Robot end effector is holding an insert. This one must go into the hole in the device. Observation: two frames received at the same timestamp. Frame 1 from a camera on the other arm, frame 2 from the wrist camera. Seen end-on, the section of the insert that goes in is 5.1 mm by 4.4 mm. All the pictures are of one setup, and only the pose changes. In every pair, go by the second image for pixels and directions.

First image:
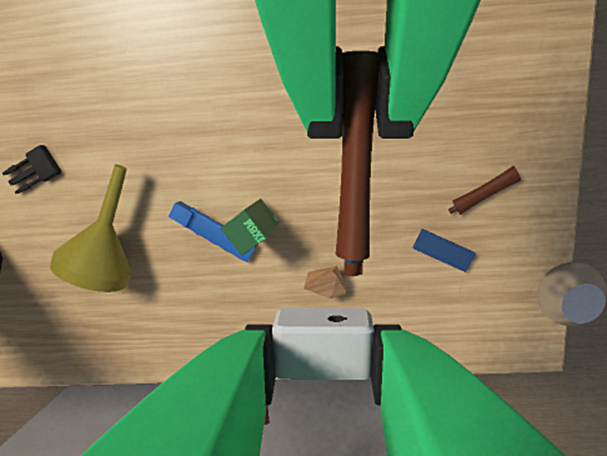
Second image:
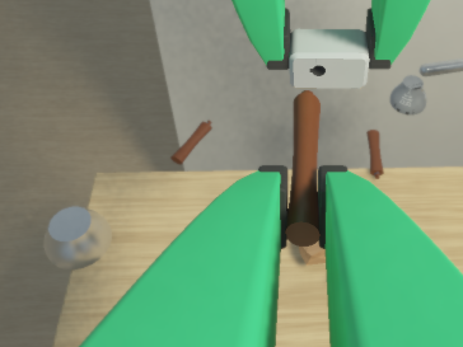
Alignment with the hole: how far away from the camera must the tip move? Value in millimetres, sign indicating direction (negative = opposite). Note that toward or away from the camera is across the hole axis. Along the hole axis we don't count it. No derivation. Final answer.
0.9
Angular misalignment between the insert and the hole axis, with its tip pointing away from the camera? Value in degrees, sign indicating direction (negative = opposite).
-2
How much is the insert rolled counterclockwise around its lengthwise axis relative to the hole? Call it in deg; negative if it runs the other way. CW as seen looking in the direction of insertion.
5
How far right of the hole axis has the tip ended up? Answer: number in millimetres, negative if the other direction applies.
-4.1
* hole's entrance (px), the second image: (318, 70)
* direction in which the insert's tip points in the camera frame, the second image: [0.02, -0.74, 0.67]

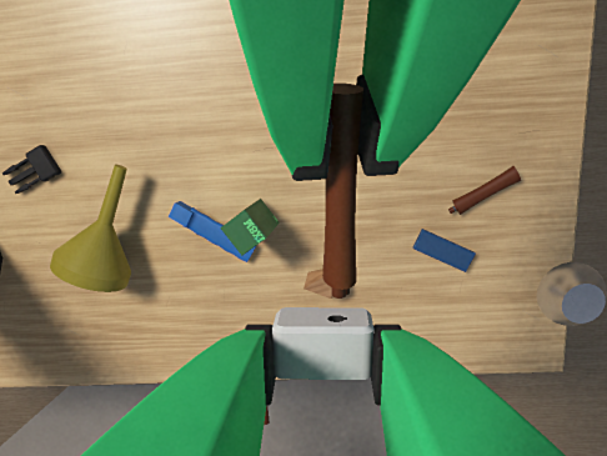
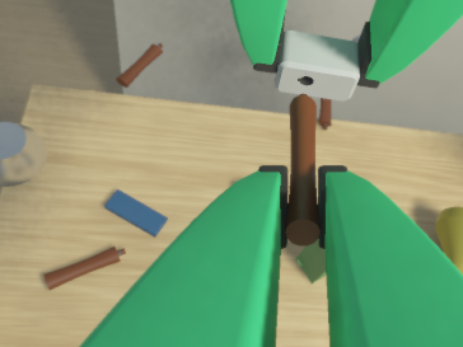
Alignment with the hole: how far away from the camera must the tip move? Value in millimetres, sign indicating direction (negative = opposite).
-0.9
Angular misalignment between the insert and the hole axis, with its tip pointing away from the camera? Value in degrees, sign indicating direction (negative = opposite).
11
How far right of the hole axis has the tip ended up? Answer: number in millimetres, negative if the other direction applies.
-1.0
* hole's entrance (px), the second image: (306, 81)
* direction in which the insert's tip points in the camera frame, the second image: [-0.01, -0.71, 0.71]

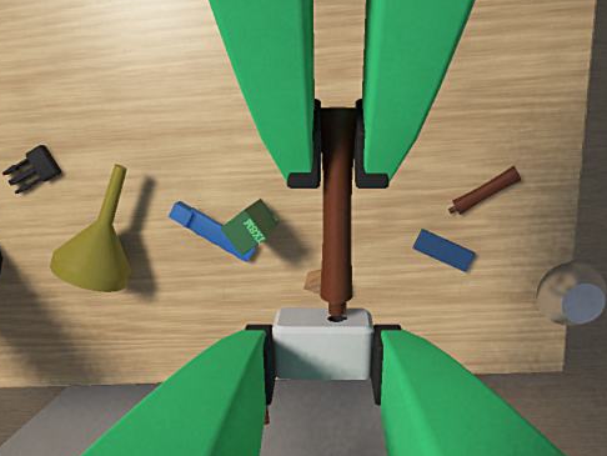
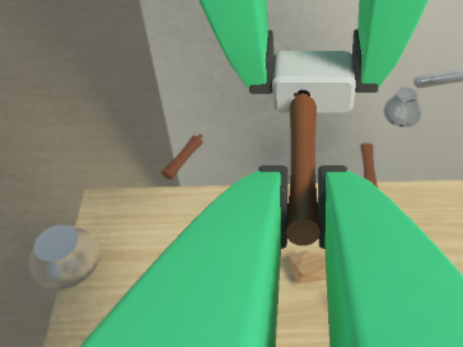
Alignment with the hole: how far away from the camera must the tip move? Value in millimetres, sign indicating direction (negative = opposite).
0.0
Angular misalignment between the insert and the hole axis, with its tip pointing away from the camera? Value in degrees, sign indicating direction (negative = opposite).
0
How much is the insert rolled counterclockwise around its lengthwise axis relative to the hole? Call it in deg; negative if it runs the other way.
0
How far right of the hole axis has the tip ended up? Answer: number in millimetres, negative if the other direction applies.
0.0
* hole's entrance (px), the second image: (303, 95)
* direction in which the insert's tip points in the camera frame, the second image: [-0.01, -0.71, 0.71]

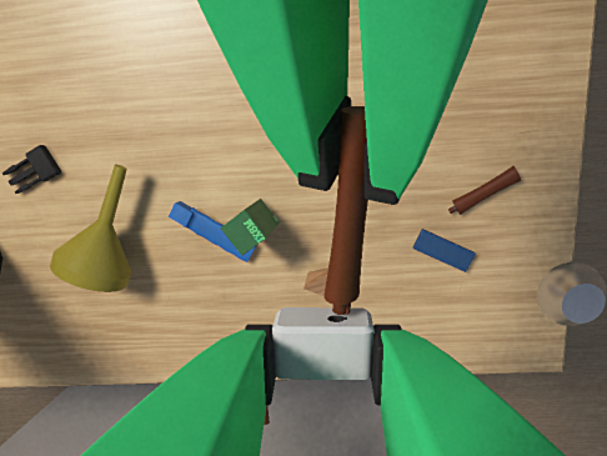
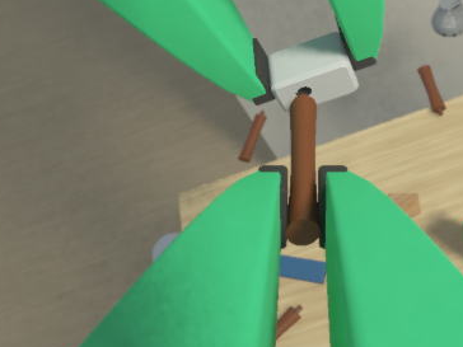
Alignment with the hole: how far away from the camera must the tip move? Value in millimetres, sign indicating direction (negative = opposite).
-0.9
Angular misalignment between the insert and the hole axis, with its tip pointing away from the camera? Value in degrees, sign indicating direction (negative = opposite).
7
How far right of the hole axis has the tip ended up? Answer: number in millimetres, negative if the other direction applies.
-0.9
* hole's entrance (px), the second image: (304, 91)
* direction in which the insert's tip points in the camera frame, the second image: [-0.01, -0.71, 0.71]

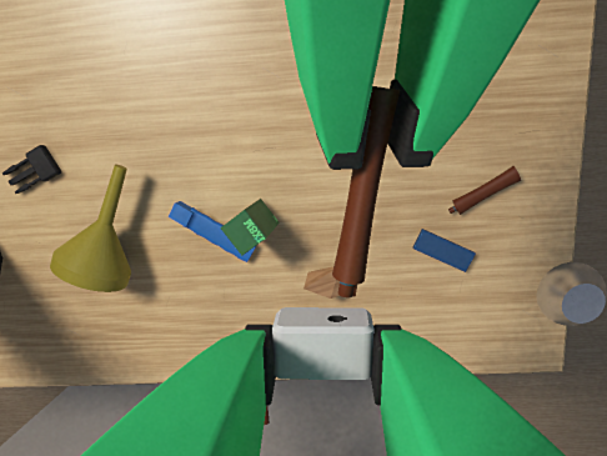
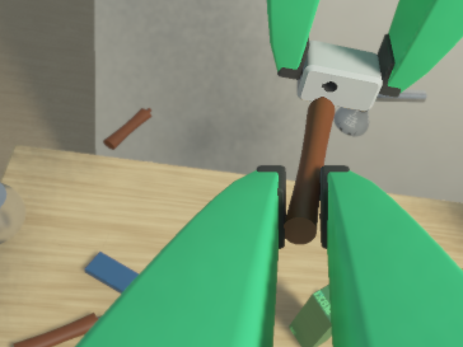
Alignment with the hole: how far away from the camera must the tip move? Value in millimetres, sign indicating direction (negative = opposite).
-0.6
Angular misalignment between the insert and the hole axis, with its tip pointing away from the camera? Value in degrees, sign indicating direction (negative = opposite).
2
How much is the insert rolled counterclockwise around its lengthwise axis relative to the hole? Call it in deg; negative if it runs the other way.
2
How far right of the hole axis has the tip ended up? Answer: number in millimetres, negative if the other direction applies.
-2.9
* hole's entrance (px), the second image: (330, 87)
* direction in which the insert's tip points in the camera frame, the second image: [0.13, -0.68, 0.72]
